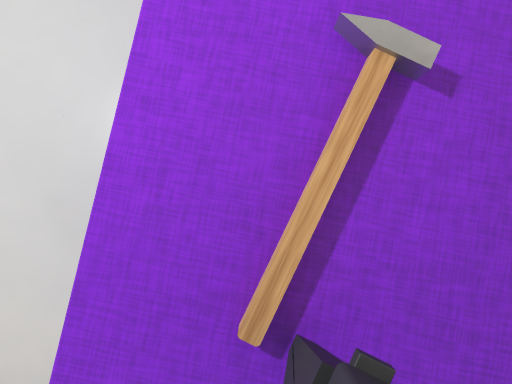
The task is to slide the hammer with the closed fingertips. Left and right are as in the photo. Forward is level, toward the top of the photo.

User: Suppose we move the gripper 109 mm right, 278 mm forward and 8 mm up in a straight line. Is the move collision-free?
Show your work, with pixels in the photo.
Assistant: Path of the gripper's tip: (302, 346) to (432, 5)
Height above the table: 5 mm to 13 mm
After 235 mm, a finger hits the hammer at (404, 56).
Answer: No
